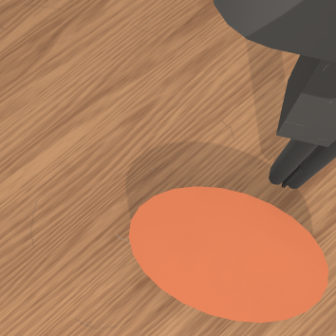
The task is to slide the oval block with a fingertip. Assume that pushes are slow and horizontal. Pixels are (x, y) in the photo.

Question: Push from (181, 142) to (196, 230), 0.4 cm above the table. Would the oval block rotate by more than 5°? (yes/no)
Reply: yes
